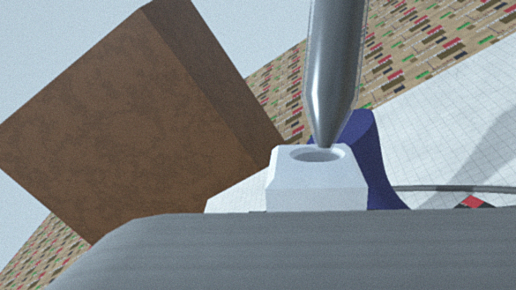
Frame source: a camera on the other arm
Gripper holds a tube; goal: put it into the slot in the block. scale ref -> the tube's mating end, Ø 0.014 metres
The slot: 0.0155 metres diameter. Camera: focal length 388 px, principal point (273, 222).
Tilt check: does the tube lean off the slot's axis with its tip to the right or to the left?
left
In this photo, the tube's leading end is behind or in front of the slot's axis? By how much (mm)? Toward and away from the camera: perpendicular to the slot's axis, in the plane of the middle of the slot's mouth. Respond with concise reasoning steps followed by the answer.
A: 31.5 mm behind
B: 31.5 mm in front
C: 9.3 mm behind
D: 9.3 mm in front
Tip at (323, 151), slot at (316, 153)
Gap along the axis ≈ 10.1 mm
Pushed straight in, it lands at (323, 188)
Its miss has a component of 34.7 px toward the viewer
Scale that way ≈ 1.1 px/mm
Offset = 34.7 / 1.1 = 31.5 mm
Answer: B
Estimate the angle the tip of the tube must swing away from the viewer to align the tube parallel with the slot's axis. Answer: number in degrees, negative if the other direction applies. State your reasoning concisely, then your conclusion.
If it were straight, the tube would be seen about 74° from end-on
It's seen about 94° from end-on
Its rear end leans 94 - 74 = 20° away from the viewer, so its tip points toward the viewer
Answer: 20
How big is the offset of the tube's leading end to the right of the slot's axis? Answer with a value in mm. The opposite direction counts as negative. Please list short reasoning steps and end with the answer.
Tip at (323, 151), slot at (316, 153)
Gap along the axis ≈ 10.1 mm
Pushed straight in, it lands at (323, 188)
Its miss has a component of 6.9 px to the right
Scale that way ≈ 3.37 px/mm
Offset = 6.9 / 3.37 = 2.0 mm
Answer: 2.0
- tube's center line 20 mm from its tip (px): (332, 68)
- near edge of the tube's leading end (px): (324, 150)
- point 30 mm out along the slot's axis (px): (317, 56)
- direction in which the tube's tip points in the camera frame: [-0.09, 0.99, 0.12]
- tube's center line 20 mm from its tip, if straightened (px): (325, 65)
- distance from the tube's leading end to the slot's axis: 31.7 mm
